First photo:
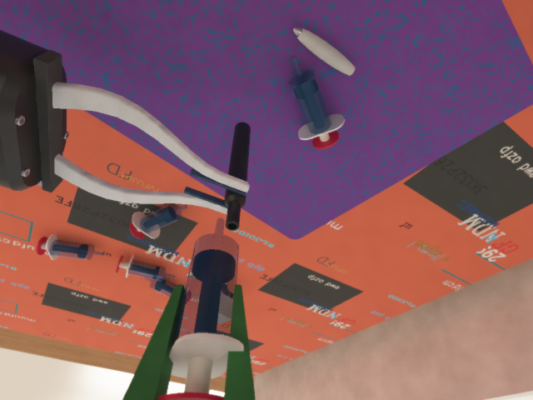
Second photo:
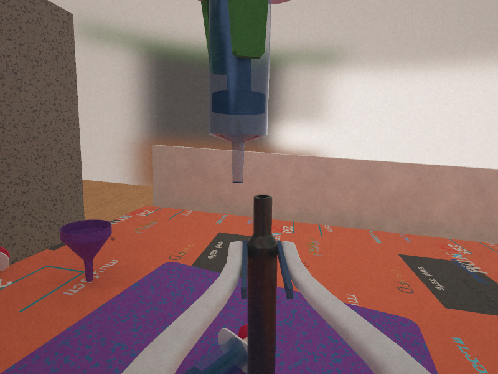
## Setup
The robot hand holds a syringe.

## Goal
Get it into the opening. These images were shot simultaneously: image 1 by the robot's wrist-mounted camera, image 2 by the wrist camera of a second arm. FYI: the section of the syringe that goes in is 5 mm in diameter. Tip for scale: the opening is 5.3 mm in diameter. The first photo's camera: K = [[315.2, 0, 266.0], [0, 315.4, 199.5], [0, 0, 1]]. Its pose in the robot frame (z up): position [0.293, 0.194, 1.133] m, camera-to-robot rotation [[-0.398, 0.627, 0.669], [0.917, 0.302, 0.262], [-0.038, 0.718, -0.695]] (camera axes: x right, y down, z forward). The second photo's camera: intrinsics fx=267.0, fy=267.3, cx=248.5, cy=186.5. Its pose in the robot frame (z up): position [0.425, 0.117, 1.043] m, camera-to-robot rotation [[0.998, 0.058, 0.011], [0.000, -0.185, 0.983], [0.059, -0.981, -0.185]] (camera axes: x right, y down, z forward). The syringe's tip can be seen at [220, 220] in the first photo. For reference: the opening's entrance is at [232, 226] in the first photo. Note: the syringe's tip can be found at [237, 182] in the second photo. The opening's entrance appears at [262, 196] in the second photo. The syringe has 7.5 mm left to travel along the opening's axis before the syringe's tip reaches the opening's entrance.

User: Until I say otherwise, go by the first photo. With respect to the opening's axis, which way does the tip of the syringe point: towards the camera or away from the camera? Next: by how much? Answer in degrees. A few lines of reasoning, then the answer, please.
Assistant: If it were straight, the syringe would be seen about 47° from end-on
It's seen about 49° from end-on
Its rear end leans 49 - 47 = 2° away from the camera, so its tip points towards the camera
So: 2° towards

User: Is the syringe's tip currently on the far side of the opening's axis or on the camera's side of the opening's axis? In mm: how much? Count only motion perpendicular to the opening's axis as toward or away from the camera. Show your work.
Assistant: The first photo: tip at [220, 220], opening at [232, 226]
The second photo: tip at [237, 182], opening at [262, 196]
Let g be the gap along the axis, d the offset away from the first photo's camera, and s the offset to the right in the first photo
s ≈ -6.7 mm
In the first photo it looks -2.7 mm out along the axis: 0.75 g + 0.67 d + 0.02 s = -2.7
In the second photo it looks -9.8 mm across the axis (right is positive): 0.96 d - 0.29 s = -9.8
Solving: g = 7.5 mm, d = -12.2 mm
So: 12.2 mm to the camera's side

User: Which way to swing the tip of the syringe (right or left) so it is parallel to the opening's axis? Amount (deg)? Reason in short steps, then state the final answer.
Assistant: Tip at [220, 220]
50 mm back along its center line: [208, 309]
If it were straight, that would be at [207, 308]
The difference has a component of 0.5 px right
At about 2.43 px/mm, that's 0.5 / 2.43 = 0.2 mm
Its rear end leans asin(0.2 / 50) = 0° that way
So: 0°
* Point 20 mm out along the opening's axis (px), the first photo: [229, 254]
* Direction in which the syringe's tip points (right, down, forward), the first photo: [0.00, -0.70, 0.71]
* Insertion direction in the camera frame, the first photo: [0.00, -0.68, 0.73]
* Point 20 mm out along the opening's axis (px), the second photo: [263, 148]
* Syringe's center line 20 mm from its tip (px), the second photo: [238, 129]
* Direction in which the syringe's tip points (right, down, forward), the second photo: [-0.02, 0.99, 0.16]
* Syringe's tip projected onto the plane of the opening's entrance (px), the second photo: [237, 201]
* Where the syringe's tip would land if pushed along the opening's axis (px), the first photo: [222, 210]
